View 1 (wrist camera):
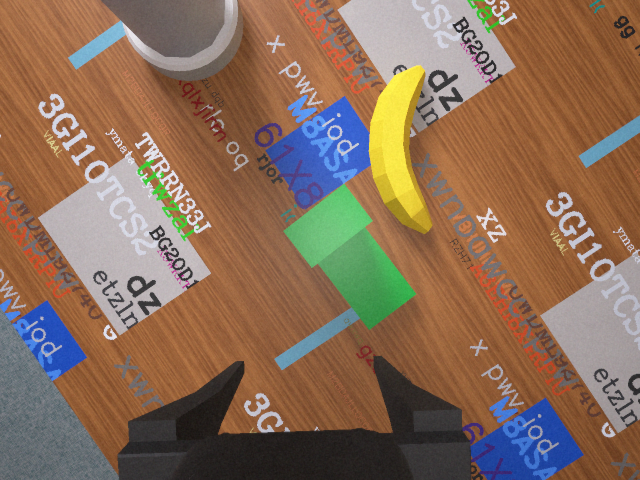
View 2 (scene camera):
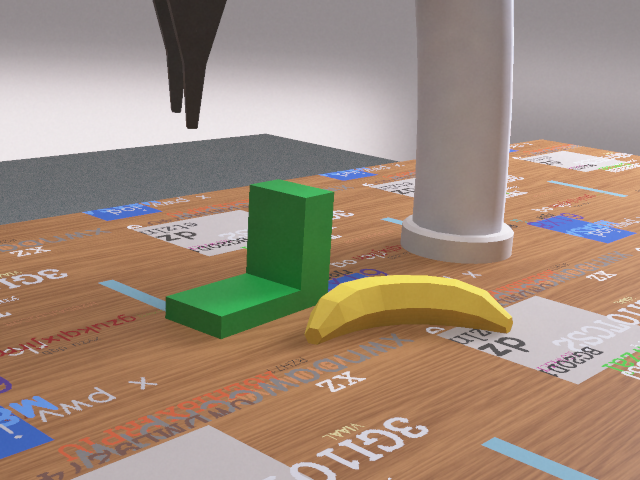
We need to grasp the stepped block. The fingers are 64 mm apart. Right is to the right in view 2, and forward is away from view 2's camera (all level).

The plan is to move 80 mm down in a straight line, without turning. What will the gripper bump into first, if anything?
Nothing
